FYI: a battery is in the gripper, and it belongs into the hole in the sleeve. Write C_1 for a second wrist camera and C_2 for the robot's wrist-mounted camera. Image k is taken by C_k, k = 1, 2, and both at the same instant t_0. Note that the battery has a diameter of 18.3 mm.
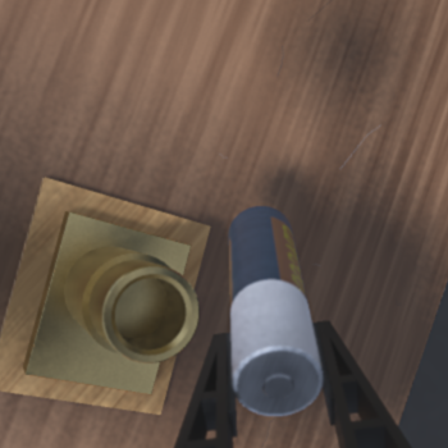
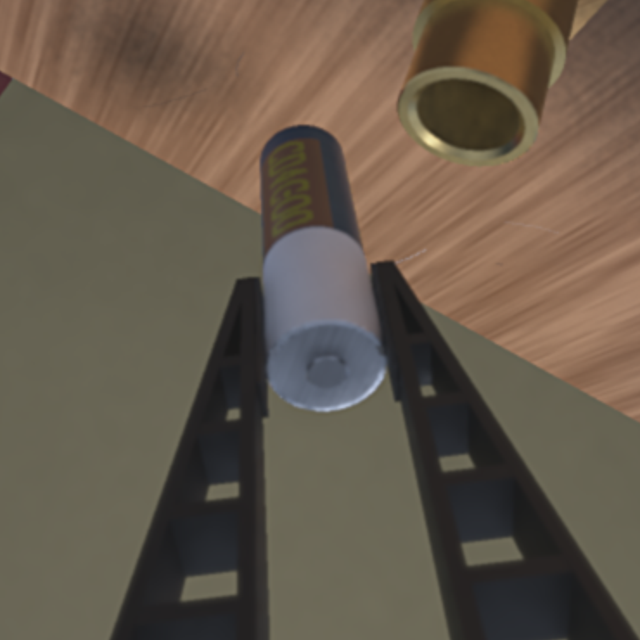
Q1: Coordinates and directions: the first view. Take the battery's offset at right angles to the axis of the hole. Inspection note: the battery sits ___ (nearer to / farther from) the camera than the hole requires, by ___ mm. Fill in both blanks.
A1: Farther from, 23 mm

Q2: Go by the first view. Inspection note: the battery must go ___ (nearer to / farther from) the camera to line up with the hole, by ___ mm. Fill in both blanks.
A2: Nearer to, 23 mm

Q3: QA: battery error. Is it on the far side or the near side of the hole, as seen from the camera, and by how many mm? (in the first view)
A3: Far side, 23 mm

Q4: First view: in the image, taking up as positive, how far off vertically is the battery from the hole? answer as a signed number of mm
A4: +30 mm

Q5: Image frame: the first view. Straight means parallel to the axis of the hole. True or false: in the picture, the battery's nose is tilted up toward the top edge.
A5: True

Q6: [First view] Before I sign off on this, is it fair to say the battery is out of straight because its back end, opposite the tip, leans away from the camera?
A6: No
